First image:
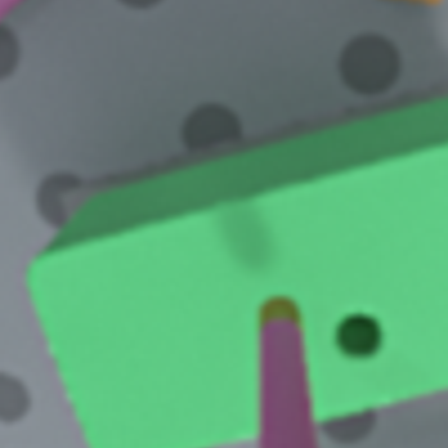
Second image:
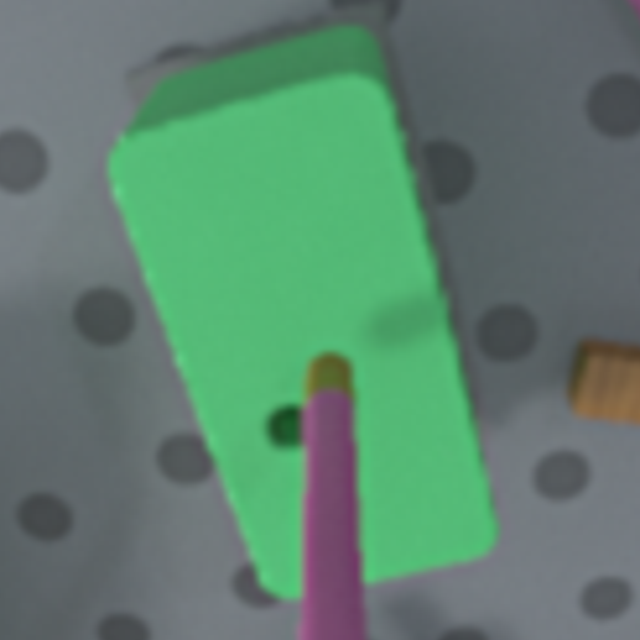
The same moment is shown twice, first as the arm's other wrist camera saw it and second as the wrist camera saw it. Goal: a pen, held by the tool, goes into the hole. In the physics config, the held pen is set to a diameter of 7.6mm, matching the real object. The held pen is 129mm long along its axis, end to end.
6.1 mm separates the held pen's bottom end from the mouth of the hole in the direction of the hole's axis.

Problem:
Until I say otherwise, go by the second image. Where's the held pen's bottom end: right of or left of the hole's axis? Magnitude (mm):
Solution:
5.8 mm right
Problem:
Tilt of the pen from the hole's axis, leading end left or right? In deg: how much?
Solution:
1° left
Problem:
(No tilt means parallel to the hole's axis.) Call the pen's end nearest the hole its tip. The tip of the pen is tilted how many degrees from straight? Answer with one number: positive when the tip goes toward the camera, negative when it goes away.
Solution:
+3°
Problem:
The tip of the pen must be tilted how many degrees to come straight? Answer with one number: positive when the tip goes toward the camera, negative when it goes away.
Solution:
-3°
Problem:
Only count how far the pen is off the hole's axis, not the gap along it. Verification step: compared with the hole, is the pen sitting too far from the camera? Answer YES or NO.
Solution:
NO
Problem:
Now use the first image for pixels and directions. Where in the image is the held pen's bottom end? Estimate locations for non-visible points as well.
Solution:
[278, 314]
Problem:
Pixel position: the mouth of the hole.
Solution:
[358, 336]
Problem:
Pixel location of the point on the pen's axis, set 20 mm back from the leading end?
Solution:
[282, 359]
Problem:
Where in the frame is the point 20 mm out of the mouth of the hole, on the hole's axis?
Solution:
[364, 381]
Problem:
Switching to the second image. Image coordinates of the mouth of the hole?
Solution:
[292, 429]
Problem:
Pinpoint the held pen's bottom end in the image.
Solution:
[330, 370]
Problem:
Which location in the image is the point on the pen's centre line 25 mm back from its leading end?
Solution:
[331, 458]
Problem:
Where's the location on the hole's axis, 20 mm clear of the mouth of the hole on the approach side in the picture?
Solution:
[288, 492]
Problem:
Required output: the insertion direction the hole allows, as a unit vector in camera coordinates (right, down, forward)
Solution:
[0.00, -0.58, 0.82]
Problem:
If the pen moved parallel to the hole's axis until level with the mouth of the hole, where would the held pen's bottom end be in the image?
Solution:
[330, 353]
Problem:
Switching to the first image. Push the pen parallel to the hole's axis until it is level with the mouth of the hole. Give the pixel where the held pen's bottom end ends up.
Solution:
[280, 302]
